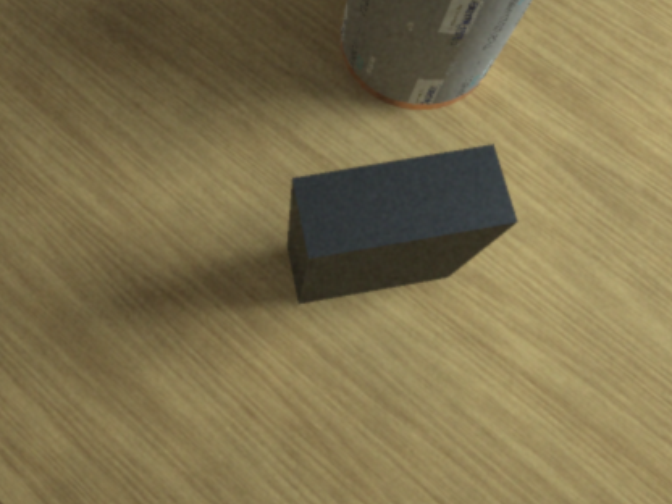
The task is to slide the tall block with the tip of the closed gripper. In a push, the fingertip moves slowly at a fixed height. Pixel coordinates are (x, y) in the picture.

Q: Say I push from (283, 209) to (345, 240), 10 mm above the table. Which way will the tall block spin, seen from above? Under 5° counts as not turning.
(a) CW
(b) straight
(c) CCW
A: c
